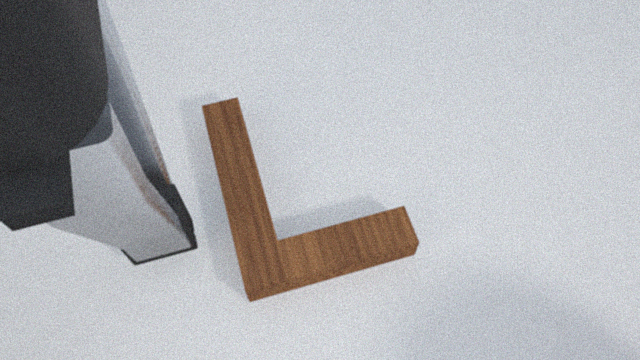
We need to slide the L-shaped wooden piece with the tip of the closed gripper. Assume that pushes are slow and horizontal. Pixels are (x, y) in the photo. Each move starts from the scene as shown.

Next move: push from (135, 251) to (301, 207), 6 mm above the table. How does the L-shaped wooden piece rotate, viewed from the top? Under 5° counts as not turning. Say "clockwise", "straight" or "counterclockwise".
straight

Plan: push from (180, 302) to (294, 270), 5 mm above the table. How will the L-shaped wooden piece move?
It slides, and turns counterclockwise by about 30° (seen from above).

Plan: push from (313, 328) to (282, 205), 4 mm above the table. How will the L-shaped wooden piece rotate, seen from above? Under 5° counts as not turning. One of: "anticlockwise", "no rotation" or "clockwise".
no rotation

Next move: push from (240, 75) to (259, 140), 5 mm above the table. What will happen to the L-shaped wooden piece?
It slides along with almost no turn.

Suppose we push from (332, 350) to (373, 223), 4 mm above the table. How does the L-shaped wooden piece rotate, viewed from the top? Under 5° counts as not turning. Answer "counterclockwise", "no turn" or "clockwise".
counterclockwise

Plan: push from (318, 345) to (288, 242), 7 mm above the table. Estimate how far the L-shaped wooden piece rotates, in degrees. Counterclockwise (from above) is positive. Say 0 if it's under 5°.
0

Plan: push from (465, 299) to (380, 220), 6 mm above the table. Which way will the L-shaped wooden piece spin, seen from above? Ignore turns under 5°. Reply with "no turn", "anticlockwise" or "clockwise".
anticlockwise

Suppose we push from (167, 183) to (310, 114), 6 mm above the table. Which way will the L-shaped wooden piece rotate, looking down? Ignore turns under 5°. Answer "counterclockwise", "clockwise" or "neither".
clockwise

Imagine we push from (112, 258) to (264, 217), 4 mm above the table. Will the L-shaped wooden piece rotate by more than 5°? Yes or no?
No

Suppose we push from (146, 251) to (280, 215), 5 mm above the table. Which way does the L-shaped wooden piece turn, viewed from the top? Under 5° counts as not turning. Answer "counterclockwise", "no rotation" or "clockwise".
no rotation
